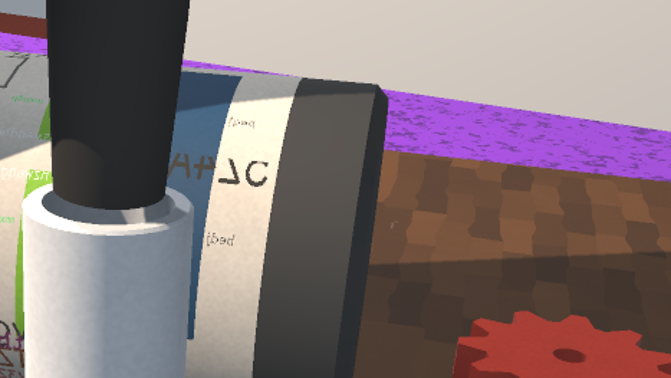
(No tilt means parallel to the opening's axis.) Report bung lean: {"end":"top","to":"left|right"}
{"end":"top","to":"right"}

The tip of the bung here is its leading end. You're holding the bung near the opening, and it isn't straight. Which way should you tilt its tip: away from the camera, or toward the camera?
toward
